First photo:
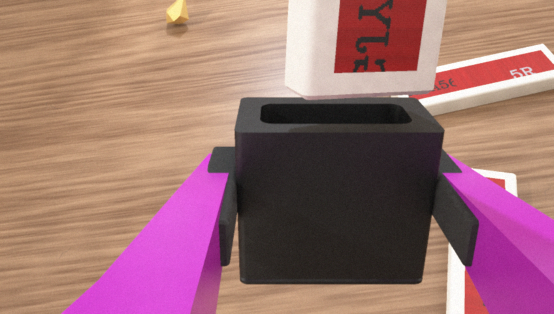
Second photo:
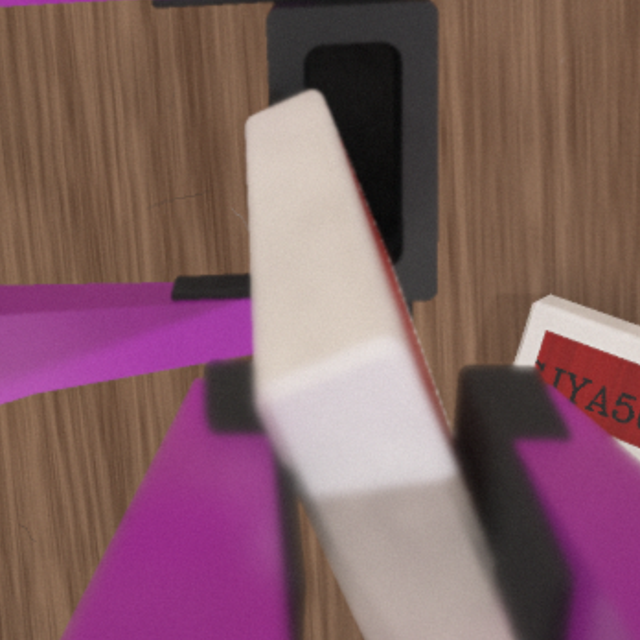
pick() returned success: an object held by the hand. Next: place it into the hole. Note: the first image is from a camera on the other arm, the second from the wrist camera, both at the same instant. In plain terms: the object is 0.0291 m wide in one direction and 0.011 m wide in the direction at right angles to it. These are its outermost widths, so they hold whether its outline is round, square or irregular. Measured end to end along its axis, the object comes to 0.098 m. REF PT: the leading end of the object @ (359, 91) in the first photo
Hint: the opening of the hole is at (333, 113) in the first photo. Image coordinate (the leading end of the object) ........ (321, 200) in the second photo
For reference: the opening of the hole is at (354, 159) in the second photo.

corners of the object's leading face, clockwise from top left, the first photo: (288, 89), (403, 84), (428, 94), (307, 100)
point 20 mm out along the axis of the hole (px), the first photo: (338, 17)
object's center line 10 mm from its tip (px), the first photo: (364, 41)
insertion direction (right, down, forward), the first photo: [0.00, 0.91, 0.41]
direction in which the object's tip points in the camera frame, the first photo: [-0.04, 0.94, 0.35]
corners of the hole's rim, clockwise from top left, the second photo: (302, 45), (402, 40), (403, 268), (309, 271)
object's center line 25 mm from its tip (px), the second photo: (333, 252)
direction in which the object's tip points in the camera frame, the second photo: [0.01, -0.40, 0.92]
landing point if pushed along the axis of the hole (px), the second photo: (321, 191)
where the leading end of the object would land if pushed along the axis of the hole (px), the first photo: (357, 120)

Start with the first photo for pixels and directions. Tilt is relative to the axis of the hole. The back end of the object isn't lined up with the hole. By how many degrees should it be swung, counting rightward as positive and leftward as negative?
-2°

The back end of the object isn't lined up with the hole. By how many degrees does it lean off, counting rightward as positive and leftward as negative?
+2°

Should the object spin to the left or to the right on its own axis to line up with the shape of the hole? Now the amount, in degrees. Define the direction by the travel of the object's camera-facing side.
21° left

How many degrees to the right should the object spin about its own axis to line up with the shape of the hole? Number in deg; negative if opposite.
-21

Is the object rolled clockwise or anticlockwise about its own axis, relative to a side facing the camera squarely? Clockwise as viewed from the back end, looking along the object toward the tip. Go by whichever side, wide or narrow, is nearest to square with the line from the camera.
anticlockwise

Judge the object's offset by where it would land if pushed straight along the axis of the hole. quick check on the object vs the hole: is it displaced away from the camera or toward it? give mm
toward the camera, 4.0 mm

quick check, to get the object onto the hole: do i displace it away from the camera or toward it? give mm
away from the camera, 4.0 mm

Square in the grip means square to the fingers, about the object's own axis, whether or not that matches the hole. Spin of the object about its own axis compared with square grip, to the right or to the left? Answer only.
right

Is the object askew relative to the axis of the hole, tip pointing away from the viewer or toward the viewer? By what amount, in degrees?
4° toward

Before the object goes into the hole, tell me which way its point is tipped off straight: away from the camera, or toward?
Toward

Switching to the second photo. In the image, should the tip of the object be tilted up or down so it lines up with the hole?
down

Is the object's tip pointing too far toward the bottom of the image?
No
